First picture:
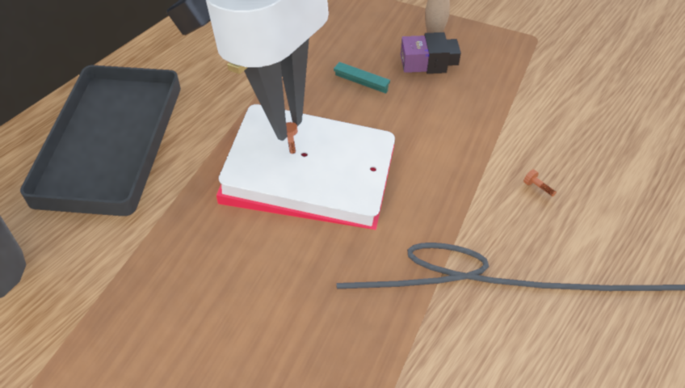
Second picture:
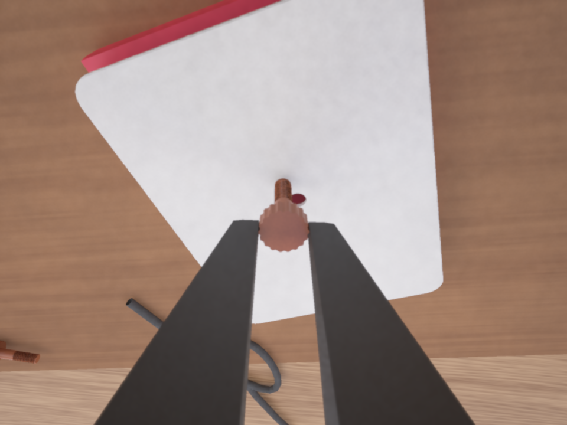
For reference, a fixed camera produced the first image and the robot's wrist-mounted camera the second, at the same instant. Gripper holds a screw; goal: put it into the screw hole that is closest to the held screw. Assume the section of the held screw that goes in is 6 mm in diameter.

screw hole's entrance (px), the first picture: [304, 154]
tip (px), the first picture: [292, 152]
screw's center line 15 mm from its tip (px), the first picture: [290, 139]
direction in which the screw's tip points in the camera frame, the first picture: [0.07, 0.69, 0.72]
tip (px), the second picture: [283, 185]
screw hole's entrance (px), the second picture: [297, 200]
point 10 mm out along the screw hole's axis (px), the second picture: [298, 218]
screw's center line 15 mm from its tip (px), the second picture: [283, 208]
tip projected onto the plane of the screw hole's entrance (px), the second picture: [283, 181]
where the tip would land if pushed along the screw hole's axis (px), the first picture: [292, 153]

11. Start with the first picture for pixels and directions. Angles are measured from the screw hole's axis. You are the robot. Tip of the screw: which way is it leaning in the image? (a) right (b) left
a

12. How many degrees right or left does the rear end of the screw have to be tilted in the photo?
9° right.

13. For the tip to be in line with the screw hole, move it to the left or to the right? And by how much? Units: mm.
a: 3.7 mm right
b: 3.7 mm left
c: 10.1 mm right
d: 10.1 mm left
c

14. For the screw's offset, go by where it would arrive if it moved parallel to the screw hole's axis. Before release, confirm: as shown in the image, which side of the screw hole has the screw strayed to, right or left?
Left

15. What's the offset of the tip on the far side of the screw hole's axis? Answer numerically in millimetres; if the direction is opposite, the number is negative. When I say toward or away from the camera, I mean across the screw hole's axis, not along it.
-0.2

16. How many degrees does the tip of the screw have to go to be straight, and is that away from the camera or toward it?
6°, away from the camera

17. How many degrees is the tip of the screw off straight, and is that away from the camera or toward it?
6°, toward the camera

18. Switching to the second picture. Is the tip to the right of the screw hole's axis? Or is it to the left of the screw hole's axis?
left

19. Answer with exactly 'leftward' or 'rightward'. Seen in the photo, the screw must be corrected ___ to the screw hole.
rightward
